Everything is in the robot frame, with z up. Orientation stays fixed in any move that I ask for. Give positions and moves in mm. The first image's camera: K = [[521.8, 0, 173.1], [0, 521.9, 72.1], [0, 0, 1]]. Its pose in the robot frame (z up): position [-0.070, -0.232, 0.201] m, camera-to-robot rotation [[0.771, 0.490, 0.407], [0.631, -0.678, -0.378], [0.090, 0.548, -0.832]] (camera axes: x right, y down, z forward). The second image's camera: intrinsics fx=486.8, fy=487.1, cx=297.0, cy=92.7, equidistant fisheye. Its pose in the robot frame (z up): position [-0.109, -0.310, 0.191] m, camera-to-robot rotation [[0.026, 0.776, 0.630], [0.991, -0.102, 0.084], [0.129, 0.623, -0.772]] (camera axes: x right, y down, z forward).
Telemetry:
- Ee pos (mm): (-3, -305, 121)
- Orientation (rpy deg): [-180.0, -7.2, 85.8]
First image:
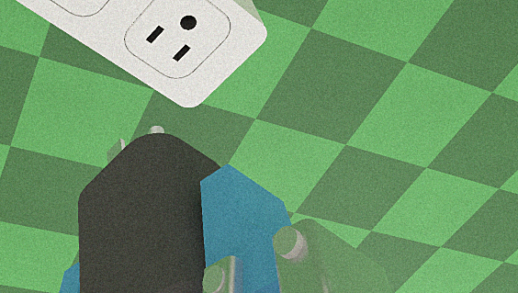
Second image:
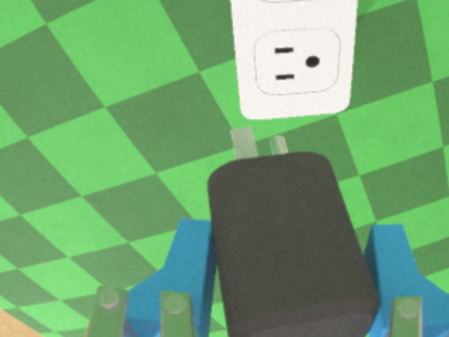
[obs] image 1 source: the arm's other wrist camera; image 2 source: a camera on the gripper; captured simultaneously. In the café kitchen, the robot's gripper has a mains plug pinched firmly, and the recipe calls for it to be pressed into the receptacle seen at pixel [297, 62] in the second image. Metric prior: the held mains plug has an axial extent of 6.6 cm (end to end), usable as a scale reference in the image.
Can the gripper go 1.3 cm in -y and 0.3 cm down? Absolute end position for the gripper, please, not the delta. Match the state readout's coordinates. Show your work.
Now at (-3, -305, 121)
Move by (0, -13, -3)
x: -3 + 0 = -3
y: -305 - 13 = -318
z: 121 - 3 = 118
Answer: (-3, -318, 118)
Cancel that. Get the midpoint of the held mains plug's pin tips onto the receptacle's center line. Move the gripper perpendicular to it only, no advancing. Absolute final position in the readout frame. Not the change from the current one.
(1, -287, 121)
